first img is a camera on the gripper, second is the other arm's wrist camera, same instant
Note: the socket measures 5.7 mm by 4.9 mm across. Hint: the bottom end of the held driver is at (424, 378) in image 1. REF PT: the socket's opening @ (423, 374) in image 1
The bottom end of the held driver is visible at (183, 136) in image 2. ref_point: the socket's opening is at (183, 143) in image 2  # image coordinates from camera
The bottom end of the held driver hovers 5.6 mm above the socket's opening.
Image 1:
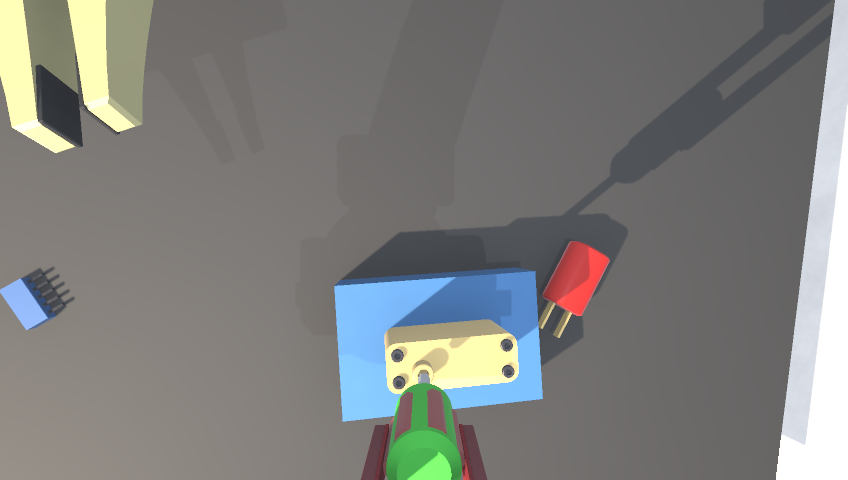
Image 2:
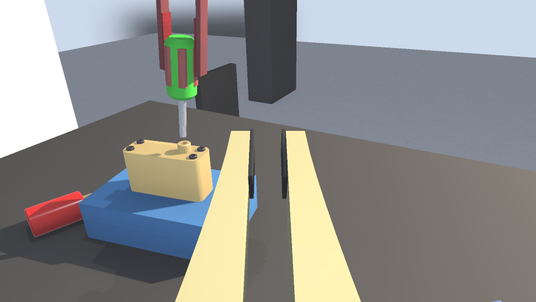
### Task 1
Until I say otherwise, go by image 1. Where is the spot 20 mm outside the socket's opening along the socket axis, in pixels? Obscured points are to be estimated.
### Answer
(429, 392)
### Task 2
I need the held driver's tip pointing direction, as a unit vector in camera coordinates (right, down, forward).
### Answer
[0.00, 0.00, 1.00]
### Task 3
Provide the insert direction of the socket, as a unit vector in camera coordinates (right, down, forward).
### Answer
[-0.12, 0.00, 0.99]
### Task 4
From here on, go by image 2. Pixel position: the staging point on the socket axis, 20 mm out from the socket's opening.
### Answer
(180, 117)
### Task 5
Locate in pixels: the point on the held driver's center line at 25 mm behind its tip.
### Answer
(182, 103)
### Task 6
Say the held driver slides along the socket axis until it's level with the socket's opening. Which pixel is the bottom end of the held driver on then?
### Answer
(184, 143)
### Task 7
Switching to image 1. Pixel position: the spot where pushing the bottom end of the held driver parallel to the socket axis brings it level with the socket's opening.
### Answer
(422, 373)
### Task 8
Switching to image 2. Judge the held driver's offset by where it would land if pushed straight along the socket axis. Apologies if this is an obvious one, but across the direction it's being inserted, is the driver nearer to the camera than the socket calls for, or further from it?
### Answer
nearer
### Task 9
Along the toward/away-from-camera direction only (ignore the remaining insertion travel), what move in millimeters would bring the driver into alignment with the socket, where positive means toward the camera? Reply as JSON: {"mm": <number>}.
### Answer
{"mm": -1}
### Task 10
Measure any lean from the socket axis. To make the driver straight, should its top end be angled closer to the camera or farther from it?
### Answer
It should be angled farther from the camera.
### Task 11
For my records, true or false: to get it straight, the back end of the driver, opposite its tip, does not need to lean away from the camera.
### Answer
False
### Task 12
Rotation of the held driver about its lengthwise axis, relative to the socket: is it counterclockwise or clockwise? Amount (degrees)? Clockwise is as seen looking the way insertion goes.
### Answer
4 deg clockwise
